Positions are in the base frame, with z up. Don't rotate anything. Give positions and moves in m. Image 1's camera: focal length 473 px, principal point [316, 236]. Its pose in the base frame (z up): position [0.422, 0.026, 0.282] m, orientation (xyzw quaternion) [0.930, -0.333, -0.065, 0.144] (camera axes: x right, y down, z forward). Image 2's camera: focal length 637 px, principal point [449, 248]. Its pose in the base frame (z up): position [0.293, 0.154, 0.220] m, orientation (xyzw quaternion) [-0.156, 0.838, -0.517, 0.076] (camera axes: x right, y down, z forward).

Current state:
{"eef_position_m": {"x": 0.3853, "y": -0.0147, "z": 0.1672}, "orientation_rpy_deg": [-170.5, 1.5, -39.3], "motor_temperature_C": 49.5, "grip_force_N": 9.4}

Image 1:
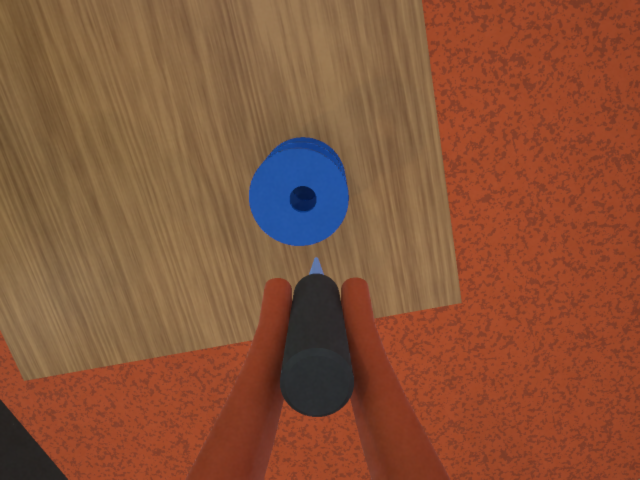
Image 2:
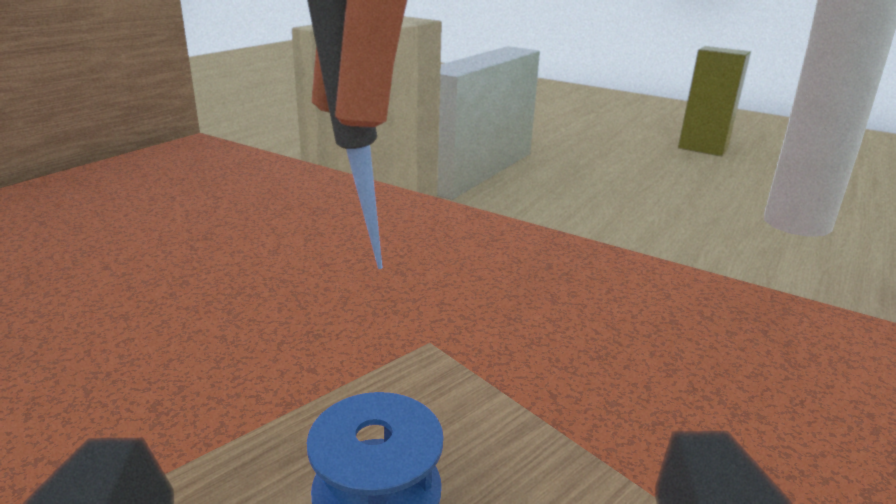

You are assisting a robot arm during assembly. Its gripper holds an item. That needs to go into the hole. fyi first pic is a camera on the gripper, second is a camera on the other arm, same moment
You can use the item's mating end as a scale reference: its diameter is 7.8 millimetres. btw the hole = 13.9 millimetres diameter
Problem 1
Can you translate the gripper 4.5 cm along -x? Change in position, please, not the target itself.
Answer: {"x": -0.0450, "y": 0.0000, "z": 0.0000}
